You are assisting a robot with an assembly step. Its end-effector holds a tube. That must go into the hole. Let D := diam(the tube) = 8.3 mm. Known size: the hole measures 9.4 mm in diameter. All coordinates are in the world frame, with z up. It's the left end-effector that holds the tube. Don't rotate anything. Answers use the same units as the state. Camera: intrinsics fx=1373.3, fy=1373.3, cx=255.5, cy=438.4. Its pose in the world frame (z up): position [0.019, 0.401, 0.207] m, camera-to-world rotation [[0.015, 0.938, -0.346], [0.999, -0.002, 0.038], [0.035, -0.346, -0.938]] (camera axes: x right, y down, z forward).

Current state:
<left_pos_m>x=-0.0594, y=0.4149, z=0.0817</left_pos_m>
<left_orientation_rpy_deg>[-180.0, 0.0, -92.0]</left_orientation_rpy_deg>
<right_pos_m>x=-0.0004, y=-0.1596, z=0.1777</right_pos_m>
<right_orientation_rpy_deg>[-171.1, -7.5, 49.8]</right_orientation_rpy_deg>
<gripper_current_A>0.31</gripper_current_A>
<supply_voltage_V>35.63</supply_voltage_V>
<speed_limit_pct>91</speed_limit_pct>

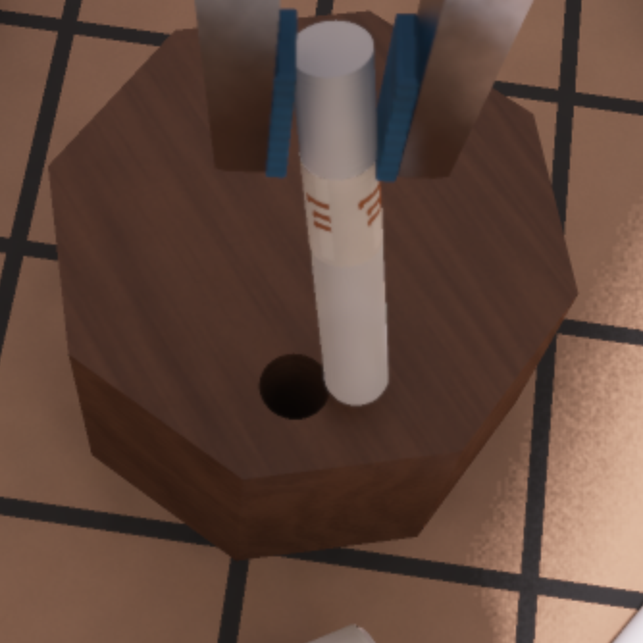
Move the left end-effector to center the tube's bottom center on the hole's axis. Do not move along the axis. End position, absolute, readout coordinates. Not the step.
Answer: x=-0.0598, y=0.4069, z=0.0817
